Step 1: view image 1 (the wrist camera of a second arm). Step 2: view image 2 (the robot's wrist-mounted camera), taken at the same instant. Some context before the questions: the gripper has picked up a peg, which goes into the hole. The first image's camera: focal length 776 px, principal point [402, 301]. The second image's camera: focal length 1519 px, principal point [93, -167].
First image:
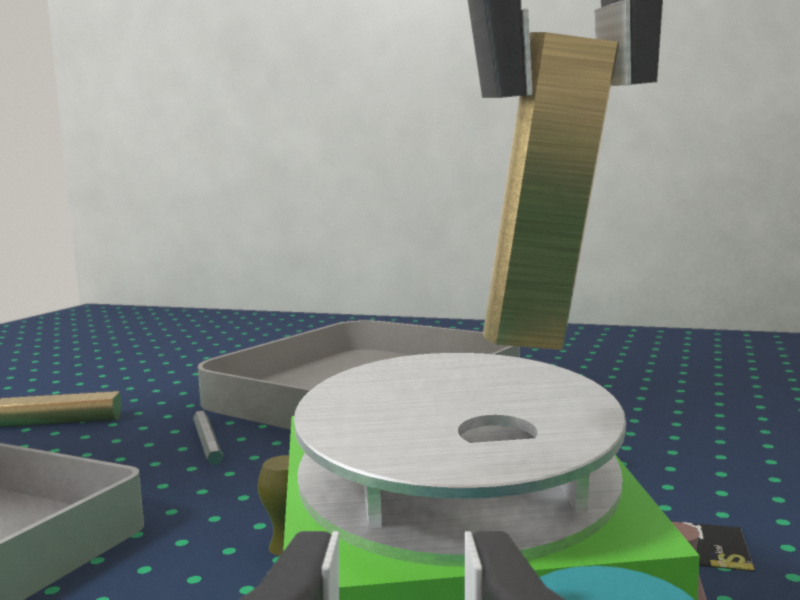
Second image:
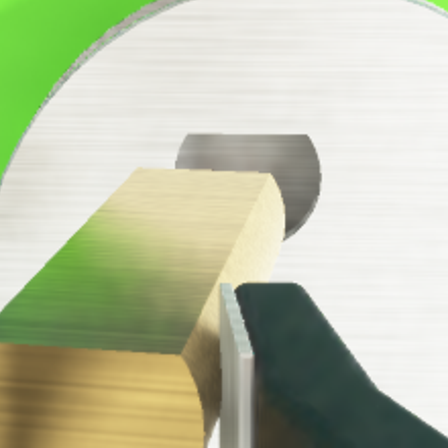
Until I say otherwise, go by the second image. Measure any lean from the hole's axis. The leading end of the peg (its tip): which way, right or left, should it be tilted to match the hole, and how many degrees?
Left, 8°
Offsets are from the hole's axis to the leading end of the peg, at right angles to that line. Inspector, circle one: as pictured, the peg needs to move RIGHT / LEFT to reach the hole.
Right
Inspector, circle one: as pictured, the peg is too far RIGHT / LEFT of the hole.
Left
